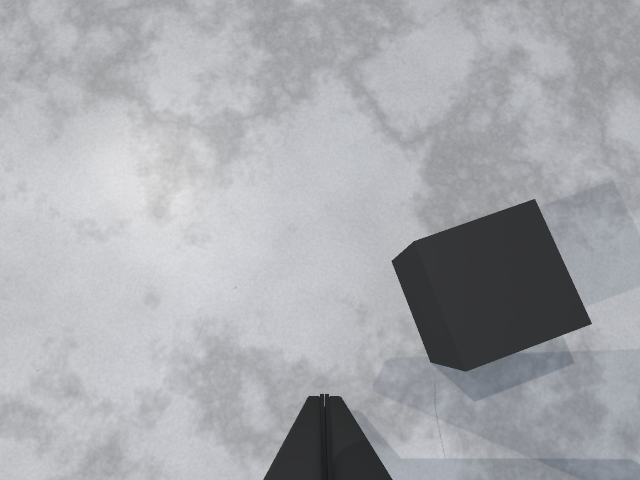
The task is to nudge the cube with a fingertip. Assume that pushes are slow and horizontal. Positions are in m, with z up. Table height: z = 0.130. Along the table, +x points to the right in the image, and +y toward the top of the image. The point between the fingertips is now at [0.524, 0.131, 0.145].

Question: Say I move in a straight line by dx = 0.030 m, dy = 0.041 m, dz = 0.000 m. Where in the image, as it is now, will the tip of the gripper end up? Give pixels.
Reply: [443, 236]

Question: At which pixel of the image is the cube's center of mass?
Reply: [477, 288]

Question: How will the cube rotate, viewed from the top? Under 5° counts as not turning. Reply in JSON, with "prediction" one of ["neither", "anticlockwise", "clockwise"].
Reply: {"prediction": "clockwise"}

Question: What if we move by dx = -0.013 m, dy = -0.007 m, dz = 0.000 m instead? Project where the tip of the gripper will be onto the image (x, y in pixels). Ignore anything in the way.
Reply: [267, 437]

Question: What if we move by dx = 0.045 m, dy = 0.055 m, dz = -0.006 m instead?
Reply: [488, 188]

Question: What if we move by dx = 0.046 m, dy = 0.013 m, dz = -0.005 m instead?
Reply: [507, 348]

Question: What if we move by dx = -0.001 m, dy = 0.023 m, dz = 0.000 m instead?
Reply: [321, 306]

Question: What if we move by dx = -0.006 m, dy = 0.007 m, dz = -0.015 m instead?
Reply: [299, 370]
